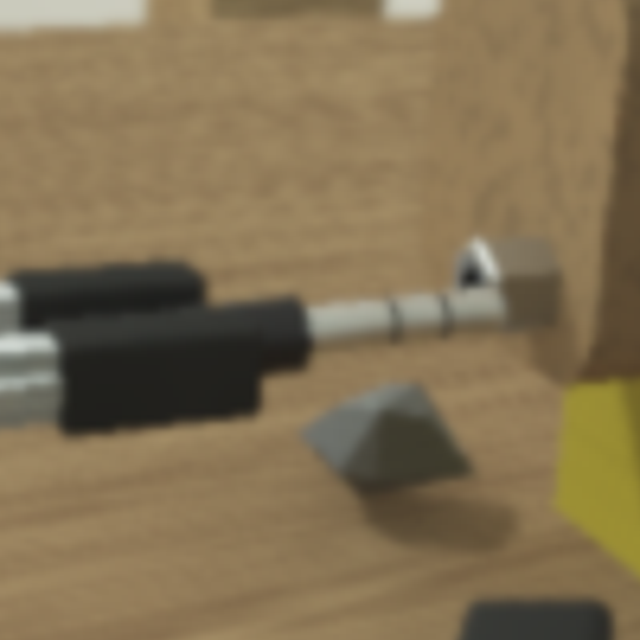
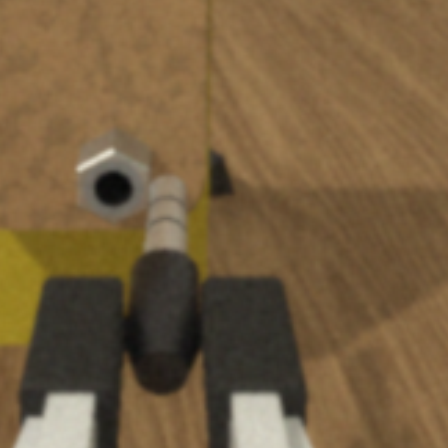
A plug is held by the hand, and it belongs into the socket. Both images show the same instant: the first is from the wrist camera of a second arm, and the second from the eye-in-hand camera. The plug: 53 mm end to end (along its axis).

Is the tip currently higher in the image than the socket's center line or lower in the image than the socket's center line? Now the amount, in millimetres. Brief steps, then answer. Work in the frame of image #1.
Tip at (500, 308), socket at (472, 288)
Gap along the axis ≈ 0.3 mm
Pushed straight in, it lands at (501, 308)
Its miss has a component of 22.4 px down in the image
Scale that way ≈ 7.08 px/mm
Offset = 22.4 / 7.08 = 3.2 mm
=> Lower, 3.2 mm

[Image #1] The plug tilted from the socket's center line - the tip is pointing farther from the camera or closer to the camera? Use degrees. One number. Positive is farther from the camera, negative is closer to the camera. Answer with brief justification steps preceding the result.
If it were straight, the plug would be seen about 63° from end-on
It's seen about 65° from end-on
Its rear end leans 65 - 63 = 2° farther from the camera, so its tip points closer to the camera
=> -2

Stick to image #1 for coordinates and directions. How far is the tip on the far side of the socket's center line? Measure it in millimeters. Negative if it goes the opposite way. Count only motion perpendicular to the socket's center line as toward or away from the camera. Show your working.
Image #1: tip at (500, 308), socket at (472, 288)
Image #2: tip at (168, 189), socket at (113, 188)
Let g be the gap along the axis, d the offset away from image #1's camera, and s the offset downward in image #1
s ≈ 3.2 mm
In image #1 it looks -3.7 mm out along the axis: 0.9 g + 0.45 d = -3.7
In image #2 it looks 9.4 mm across the axis (right is positive): -0.89 d + 0.45 s = 9.4
Solving: g = 0.4 mm, d = -8.9 mm
=> -8.9

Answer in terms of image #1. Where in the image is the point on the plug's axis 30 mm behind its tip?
(298, 333)

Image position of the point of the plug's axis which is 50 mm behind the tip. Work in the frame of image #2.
(162, 360)

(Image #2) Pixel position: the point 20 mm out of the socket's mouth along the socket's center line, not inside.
(107, 240)

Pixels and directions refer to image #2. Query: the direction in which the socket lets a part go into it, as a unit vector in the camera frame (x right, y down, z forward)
[0.00, -0.37, 0.93]

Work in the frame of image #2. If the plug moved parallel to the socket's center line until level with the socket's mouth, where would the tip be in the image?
(168, 188)

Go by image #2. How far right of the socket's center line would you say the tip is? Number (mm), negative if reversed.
9.4

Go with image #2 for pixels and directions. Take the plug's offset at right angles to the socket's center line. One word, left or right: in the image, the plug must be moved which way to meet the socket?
left
